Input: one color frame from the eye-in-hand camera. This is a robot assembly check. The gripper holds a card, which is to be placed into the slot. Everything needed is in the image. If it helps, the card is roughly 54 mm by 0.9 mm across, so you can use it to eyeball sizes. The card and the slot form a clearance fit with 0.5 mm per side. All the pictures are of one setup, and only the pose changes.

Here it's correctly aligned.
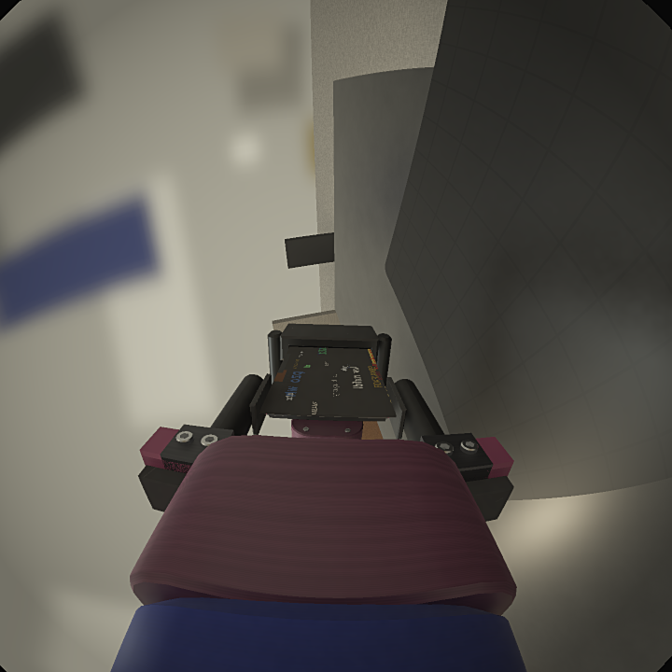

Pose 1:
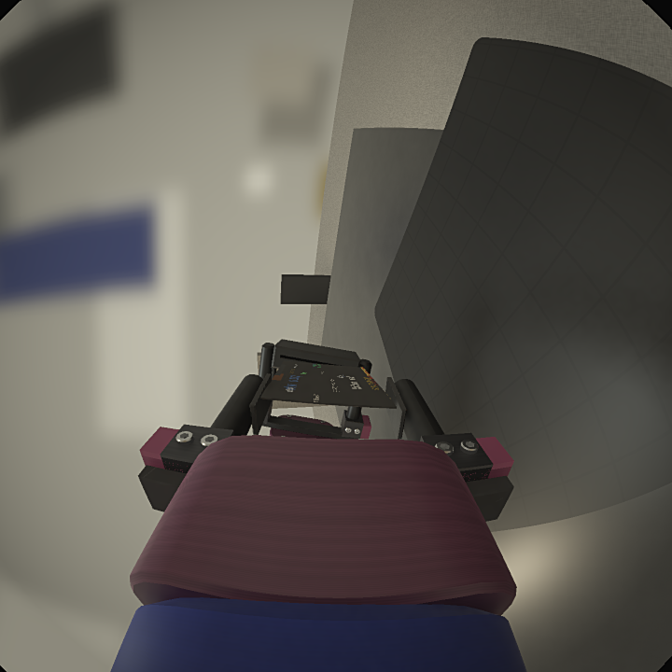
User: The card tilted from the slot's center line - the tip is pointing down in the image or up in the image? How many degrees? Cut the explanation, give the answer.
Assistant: 2 degrees down
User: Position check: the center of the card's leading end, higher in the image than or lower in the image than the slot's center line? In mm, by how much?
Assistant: 3.0 mm higher
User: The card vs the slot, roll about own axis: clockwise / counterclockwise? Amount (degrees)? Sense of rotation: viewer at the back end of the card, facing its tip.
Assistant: 5 degrees counterclockwise
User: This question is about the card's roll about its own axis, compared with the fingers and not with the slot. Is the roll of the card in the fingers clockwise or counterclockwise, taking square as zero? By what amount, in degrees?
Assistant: 4 degrees clockwise
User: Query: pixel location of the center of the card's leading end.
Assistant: (323, 364)
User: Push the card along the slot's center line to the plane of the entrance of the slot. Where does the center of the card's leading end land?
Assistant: (323, 358)
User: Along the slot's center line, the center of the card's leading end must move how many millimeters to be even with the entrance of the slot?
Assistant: Can't tell exactly from nearly end-on: probably 12 to 34 mm. A side view would help.

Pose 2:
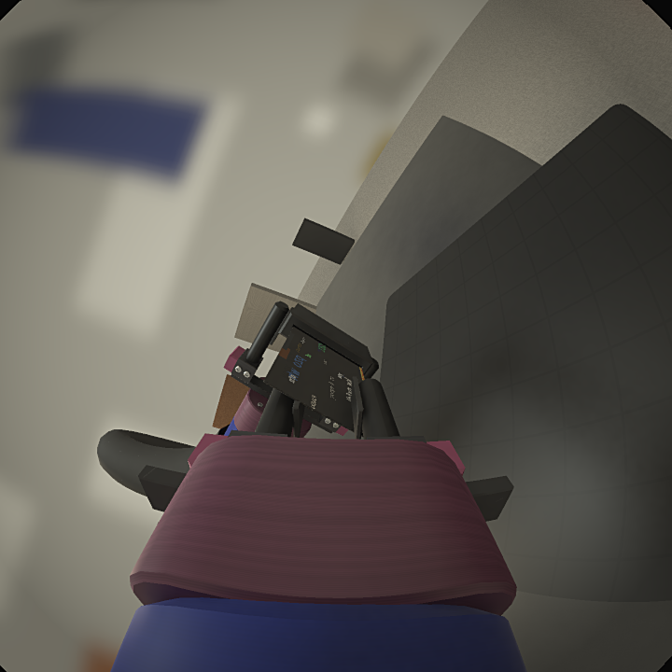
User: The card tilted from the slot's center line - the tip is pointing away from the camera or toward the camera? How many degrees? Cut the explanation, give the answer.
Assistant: 0 degrees
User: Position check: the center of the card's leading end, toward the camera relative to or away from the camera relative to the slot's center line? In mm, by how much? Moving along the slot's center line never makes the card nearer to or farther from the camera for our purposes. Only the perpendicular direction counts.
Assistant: 0.1 mm toward
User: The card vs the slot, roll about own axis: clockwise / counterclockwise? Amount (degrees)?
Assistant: 0 degrees
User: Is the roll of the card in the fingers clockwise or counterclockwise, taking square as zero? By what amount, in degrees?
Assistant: 31 degrees clockwise
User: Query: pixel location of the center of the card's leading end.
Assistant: (327, 348)
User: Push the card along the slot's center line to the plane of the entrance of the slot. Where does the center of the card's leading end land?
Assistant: (327, 347)
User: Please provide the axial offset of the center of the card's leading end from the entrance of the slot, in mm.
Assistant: 2.1

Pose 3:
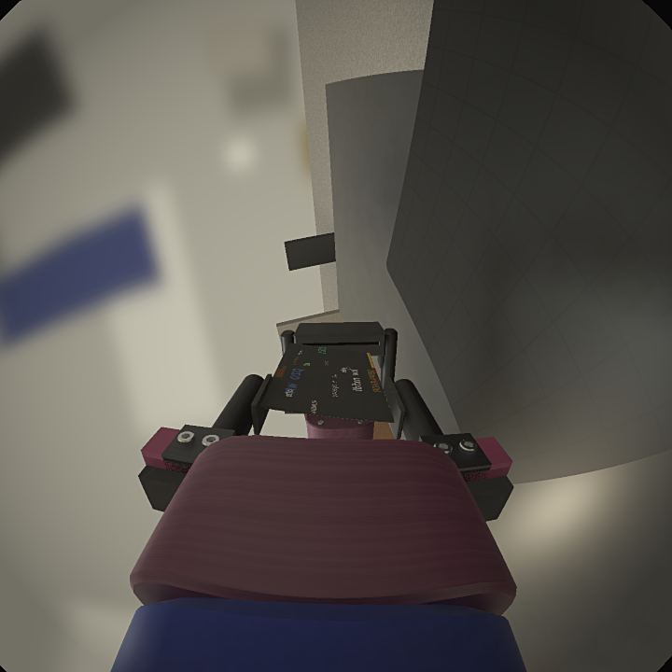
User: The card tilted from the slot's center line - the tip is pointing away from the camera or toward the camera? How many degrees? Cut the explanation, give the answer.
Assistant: 0 degrees
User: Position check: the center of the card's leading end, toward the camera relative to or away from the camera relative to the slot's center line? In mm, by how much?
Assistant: 1.5 mm toward
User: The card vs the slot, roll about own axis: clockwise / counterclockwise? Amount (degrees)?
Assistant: 9 degrees clockwise
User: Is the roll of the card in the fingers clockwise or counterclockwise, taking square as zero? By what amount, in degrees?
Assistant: 6 degrees clockwise
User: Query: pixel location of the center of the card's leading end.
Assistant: (329, 348)
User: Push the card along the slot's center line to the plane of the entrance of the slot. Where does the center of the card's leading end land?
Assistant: (329, 342)
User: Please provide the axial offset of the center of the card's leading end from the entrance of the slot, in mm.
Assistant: 14.0

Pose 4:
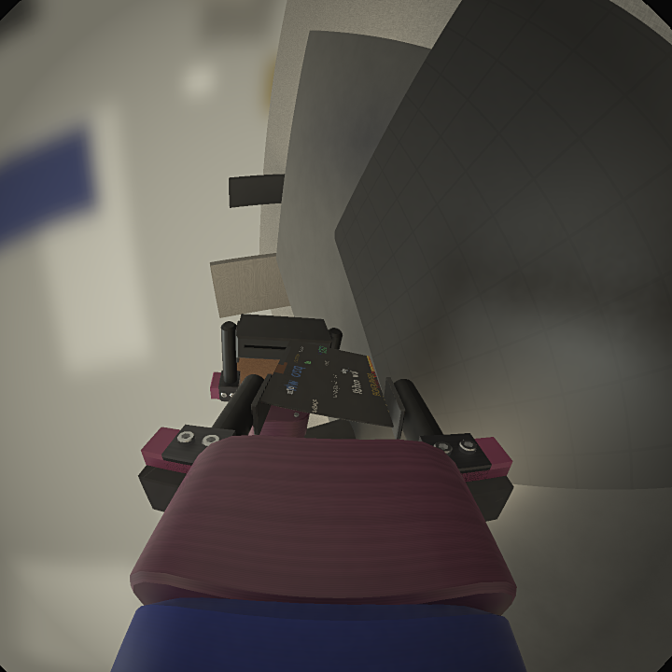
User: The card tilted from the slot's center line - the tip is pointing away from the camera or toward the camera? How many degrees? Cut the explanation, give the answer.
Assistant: 14 degrees away
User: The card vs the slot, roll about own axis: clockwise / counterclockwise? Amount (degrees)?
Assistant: 4 degrees clockwise
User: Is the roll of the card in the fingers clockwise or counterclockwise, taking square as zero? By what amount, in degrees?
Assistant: 11 degrees clockwise
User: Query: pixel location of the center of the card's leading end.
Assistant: (329, 348)
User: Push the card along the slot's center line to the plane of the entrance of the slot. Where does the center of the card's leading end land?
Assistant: (327, 342)
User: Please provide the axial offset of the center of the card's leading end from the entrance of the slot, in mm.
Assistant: 8.8

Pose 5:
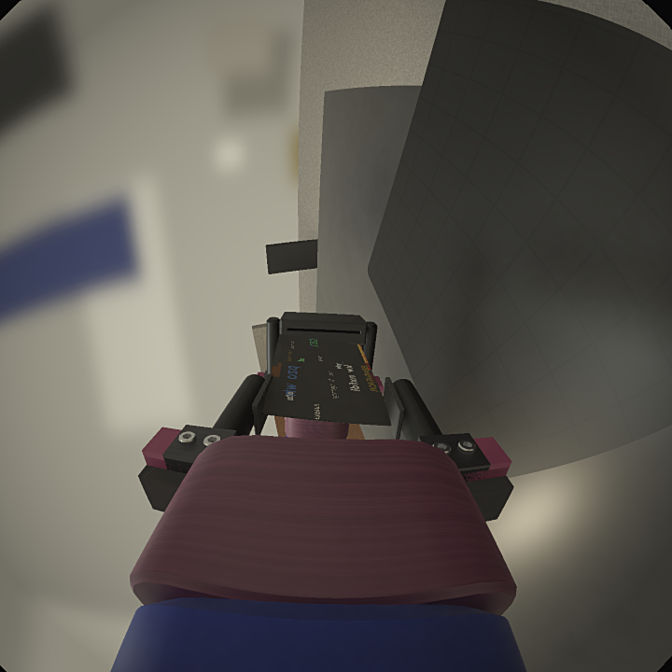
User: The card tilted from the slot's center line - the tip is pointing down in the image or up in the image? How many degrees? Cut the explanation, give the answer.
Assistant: 7 degrees up
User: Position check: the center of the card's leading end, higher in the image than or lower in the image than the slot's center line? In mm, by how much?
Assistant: 0.3 mm higher
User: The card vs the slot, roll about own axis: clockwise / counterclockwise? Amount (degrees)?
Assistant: 6 degrees clockwise
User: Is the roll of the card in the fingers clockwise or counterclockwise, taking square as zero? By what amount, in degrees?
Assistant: 8 degrees clockwise
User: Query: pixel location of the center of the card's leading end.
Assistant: (320, 340)
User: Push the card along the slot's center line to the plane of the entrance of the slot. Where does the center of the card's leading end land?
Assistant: (319, 330)
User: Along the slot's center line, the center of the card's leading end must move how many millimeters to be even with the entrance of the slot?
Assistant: Can't tell exactly from nearly end-on: probably 18 to 41 mm. A side view would help.

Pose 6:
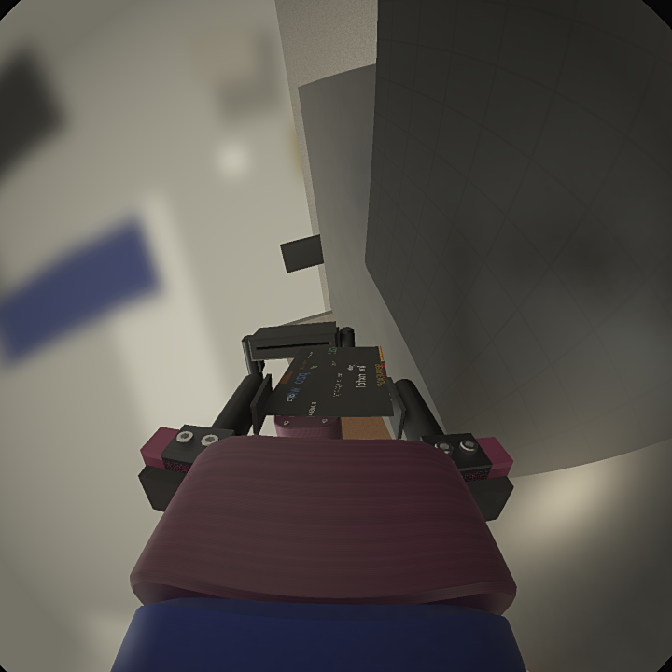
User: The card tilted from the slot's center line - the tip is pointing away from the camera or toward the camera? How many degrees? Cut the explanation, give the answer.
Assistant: 2 degrees toward
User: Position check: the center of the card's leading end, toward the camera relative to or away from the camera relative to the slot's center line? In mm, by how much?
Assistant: 11.1 mm toward
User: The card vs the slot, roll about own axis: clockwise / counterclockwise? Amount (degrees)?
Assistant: 2 degrees clockwise
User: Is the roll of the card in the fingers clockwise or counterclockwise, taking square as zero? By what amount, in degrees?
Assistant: 5 degrees counterclockwise
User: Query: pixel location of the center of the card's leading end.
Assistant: (340, 347)
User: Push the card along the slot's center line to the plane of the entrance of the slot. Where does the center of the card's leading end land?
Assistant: (339, 340)
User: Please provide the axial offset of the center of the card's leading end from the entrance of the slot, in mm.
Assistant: 18.1
